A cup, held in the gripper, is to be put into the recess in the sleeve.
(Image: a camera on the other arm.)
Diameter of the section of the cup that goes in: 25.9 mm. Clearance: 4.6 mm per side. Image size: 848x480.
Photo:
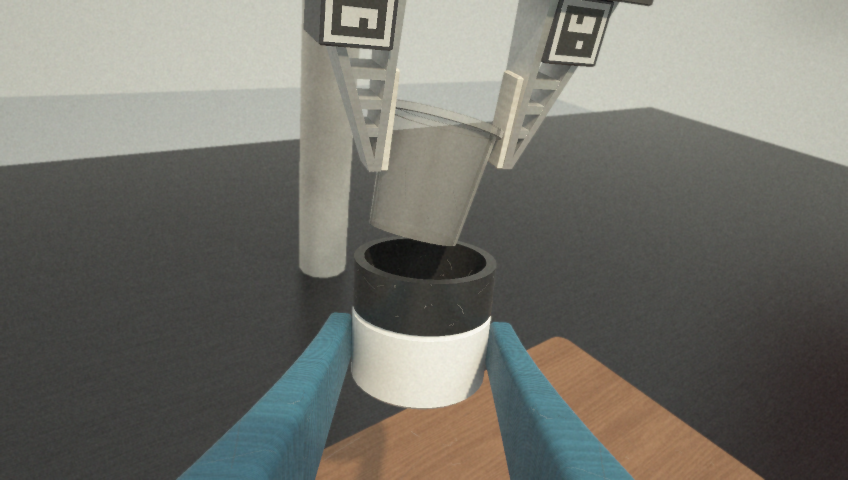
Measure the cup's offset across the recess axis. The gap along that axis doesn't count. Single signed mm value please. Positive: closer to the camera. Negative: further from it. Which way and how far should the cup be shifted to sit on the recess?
2.9
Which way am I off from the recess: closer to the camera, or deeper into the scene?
Deeper into the scene.
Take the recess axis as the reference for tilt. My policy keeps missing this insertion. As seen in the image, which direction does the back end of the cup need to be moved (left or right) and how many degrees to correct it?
Left, 11 degrees
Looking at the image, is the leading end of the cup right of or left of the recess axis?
Left
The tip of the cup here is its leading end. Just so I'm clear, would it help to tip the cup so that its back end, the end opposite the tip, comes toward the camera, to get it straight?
Yes
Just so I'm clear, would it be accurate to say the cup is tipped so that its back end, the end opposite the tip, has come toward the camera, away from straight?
No
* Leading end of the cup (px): (412, 233)
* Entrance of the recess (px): (425, 256)
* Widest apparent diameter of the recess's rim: 122 px
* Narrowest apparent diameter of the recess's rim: 40 px
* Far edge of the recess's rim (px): (425, 238)
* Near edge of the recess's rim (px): (424, 279)
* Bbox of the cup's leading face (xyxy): [369, 221, 455, 246]
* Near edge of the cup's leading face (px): (413, 239)
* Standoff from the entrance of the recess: 5.9 mm
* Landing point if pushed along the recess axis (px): (411, 252)
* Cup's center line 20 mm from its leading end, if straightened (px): (417, 164)
